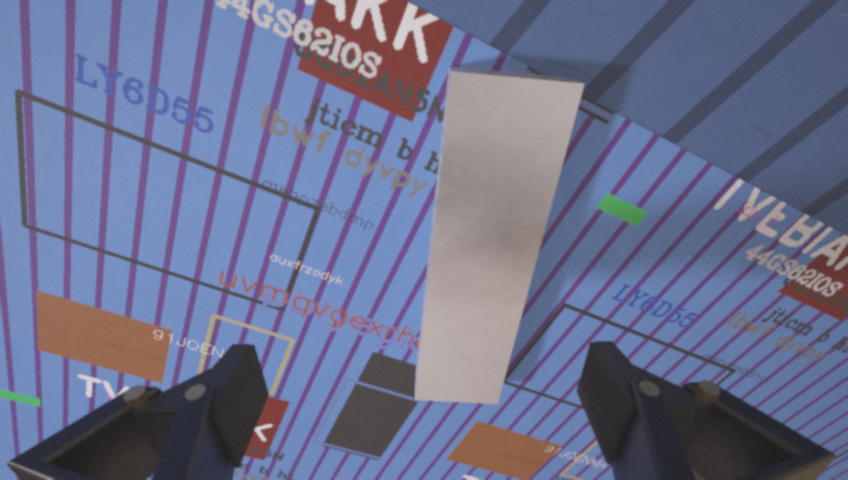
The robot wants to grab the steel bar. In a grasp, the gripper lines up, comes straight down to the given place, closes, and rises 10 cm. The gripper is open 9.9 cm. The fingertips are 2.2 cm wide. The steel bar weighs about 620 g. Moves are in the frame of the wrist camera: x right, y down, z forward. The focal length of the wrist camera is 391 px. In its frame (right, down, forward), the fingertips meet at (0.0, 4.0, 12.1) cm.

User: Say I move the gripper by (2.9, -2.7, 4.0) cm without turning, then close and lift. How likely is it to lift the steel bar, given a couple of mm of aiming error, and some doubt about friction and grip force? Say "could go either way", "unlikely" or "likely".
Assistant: likely

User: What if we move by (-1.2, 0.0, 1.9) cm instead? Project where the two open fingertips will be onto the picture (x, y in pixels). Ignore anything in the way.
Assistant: (251, 352) and (529, 350)

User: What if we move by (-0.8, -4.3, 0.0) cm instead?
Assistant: (235, 230) and (555, 227)

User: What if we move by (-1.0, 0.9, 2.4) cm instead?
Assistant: (261, 373) and (529, 371)

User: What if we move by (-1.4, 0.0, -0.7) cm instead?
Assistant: (206, 377) and (544, 374)
